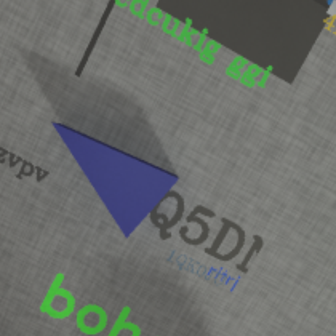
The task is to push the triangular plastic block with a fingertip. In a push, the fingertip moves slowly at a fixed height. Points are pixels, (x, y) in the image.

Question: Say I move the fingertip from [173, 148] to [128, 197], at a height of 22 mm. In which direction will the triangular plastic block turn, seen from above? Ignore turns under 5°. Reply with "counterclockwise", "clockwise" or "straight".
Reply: clockwise
